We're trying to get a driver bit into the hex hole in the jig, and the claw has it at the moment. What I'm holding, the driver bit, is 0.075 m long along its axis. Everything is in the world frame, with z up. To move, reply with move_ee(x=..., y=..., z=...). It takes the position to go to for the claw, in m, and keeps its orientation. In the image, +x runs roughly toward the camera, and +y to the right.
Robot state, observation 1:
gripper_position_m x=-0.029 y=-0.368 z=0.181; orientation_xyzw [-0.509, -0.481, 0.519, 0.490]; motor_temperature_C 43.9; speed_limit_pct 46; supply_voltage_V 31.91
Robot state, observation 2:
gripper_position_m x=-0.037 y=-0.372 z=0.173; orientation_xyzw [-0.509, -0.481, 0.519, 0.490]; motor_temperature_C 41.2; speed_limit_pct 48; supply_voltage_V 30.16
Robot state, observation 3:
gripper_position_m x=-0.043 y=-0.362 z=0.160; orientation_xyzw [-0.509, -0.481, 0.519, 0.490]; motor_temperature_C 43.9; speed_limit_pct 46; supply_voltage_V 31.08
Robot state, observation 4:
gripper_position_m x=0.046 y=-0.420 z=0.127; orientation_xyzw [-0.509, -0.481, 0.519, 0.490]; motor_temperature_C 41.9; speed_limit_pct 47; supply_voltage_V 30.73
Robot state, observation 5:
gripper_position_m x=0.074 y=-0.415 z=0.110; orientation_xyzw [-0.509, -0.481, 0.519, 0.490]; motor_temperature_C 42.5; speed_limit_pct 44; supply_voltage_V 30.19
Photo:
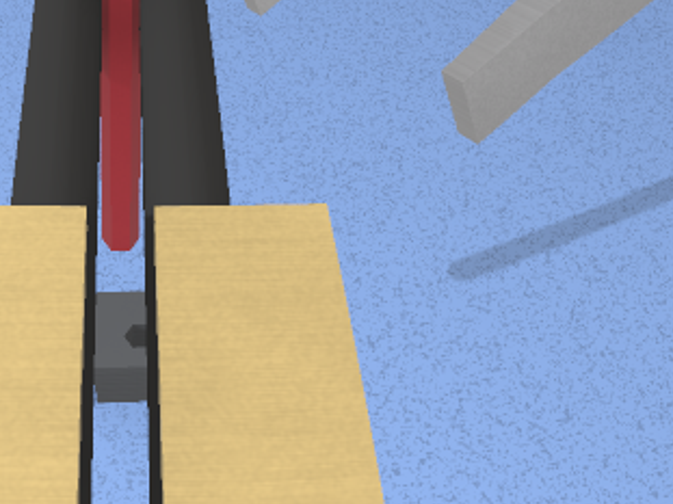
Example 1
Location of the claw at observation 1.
x=-0.029 y=-0.368 z=0.181
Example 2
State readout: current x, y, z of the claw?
x=0.074 y=-0.415 z=0.110
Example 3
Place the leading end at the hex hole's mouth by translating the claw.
move_ee(x=0.071, y=-0.412, z=0.073)
